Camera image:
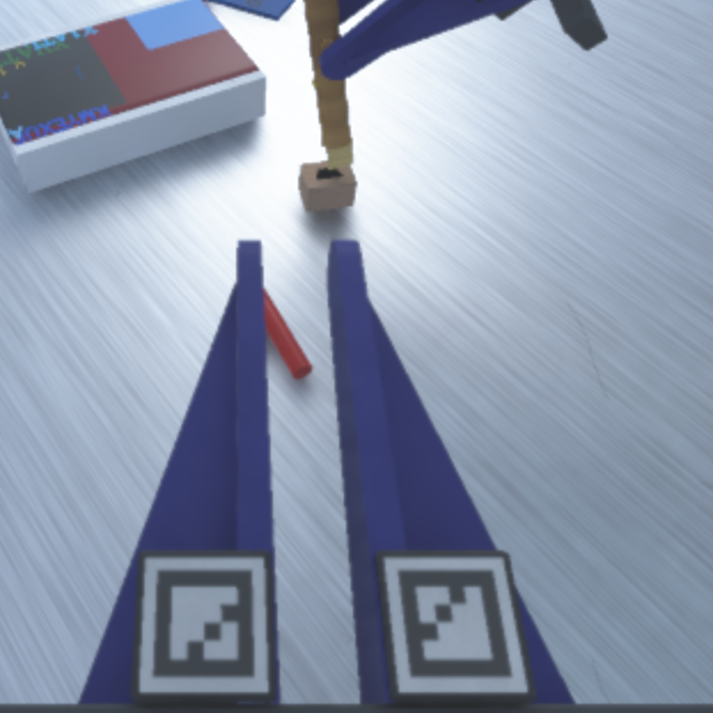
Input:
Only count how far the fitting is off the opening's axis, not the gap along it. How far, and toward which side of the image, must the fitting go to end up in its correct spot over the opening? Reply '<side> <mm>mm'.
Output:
left 4mm
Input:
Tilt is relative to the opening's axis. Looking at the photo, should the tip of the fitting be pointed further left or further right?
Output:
It should be pointed further left.
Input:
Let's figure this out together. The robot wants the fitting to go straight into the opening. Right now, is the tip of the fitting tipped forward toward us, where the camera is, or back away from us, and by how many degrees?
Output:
Forward toward us, 15 degrees.
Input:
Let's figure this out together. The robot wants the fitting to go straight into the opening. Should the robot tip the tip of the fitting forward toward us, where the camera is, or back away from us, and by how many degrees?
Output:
Back away from us, 15 degrees.
